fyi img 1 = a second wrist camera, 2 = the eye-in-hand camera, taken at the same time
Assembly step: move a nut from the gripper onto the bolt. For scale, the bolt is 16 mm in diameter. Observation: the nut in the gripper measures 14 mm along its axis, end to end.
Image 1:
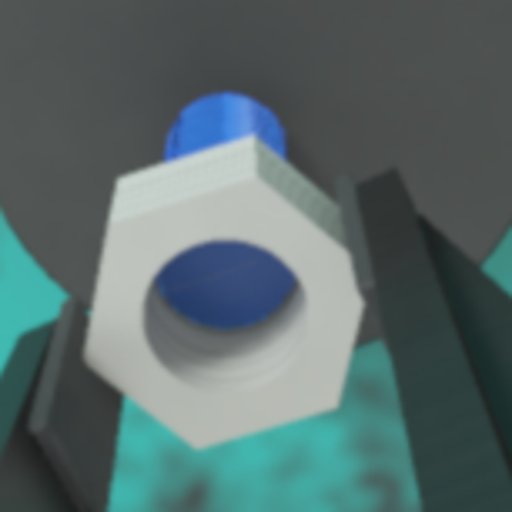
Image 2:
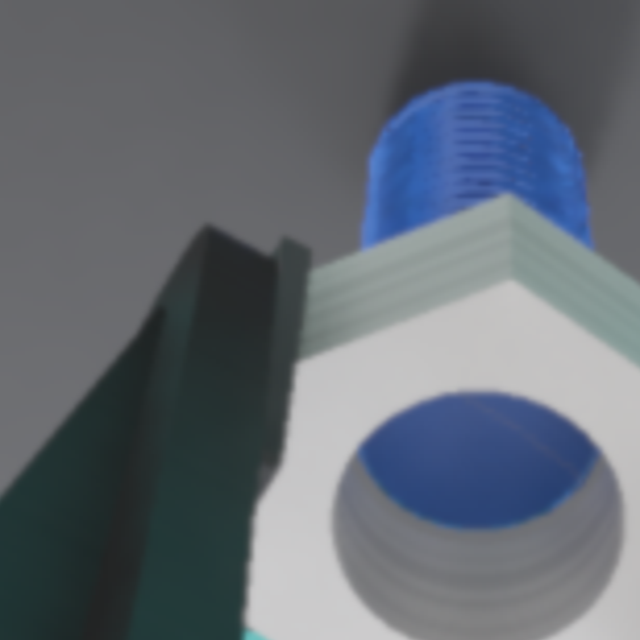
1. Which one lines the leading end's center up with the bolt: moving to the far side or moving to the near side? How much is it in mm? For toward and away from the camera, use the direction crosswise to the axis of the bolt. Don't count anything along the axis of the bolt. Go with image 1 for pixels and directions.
0 mm
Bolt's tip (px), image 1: (225, 265)
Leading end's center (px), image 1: (225, 265)
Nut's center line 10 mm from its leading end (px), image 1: (225, 302)
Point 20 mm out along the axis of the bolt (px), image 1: (225, 344)
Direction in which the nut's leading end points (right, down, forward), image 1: [0.00, -0.35, 0.94]
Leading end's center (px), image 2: (478, 420)
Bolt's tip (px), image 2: (478, 419)
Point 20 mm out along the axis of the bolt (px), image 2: (478, 577)
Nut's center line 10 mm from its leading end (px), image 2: (478, 495)
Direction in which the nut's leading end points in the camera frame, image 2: [0.01, -0.30, 0.95]
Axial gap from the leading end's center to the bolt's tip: 0 mm
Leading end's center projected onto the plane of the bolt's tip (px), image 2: (478, 419)
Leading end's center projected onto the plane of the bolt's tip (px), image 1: (225, 265)
